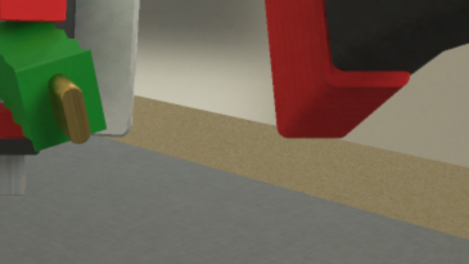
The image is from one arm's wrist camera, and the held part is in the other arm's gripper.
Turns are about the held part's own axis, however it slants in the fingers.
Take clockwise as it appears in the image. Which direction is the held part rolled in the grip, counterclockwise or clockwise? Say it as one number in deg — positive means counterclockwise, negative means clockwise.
17.4
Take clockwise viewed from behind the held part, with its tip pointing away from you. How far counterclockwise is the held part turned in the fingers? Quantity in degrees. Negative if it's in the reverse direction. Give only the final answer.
-17.4
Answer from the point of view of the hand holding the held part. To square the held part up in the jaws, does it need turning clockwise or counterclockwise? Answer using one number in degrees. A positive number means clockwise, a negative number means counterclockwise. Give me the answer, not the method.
-17.4
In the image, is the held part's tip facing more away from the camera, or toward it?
Toward
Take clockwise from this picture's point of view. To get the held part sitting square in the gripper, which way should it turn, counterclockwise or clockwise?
Clockwise
